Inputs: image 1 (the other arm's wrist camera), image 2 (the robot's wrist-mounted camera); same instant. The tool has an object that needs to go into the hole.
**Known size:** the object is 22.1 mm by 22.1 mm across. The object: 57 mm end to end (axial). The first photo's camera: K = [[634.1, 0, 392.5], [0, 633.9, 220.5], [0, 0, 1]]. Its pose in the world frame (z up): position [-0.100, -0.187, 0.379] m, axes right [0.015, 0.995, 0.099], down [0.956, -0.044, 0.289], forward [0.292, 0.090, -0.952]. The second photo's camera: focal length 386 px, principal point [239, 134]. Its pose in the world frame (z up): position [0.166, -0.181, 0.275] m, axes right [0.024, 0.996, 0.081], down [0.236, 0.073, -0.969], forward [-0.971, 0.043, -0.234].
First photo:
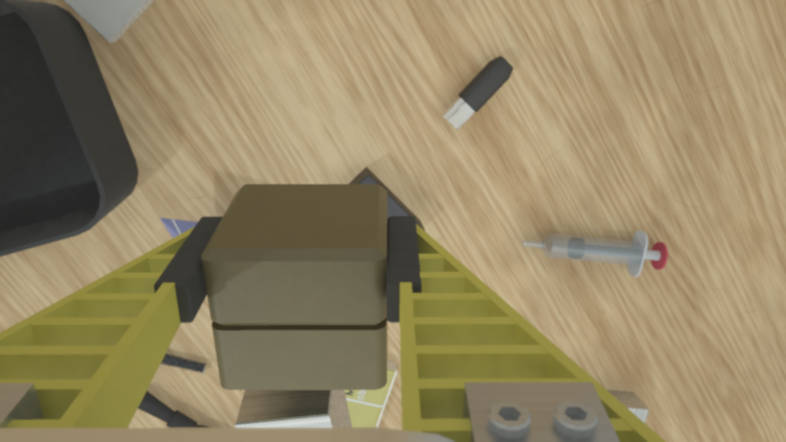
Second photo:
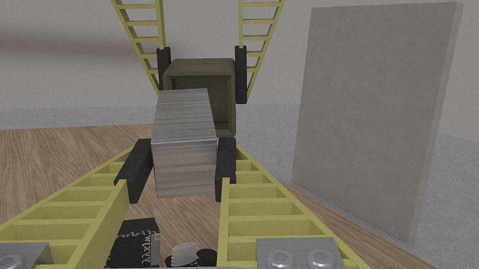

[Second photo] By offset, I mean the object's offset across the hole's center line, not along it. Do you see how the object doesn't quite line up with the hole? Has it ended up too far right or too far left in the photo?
It's ended up too far left.
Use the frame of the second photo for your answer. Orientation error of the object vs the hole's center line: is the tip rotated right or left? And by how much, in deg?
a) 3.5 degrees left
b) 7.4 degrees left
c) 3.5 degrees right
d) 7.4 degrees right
b
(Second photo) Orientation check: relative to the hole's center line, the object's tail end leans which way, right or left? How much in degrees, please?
7.4 degrees right
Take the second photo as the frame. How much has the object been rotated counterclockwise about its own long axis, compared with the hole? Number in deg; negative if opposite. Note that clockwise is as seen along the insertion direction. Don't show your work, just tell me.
0.0
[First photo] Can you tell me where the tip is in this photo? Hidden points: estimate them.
[288, 385]
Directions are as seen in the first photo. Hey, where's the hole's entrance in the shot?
[312, 340]
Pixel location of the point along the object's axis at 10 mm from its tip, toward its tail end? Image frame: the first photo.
[296, 415]
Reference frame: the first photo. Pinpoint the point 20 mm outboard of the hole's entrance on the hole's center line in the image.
[316, 405]
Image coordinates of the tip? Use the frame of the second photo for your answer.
[184, 111]
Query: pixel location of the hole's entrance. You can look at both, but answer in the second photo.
[200, 106]
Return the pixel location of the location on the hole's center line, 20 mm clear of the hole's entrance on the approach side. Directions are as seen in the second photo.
[196, 119]
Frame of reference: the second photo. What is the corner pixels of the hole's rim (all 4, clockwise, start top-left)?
[170, 79], [227, 78], [228, 130], [175, 131]
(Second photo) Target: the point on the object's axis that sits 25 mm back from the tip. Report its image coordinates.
[185, 132]
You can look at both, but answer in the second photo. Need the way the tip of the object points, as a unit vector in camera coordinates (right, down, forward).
[-0.14, -0.41, 0.90]
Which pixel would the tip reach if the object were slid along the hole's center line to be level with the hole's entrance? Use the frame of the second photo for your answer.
[187, 103]
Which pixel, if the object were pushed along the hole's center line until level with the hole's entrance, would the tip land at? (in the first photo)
[284, 344]
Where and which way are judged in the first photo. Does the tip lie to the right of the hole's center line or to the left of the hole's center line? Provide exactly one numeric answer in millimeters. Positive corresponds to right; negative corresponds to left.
-6.5
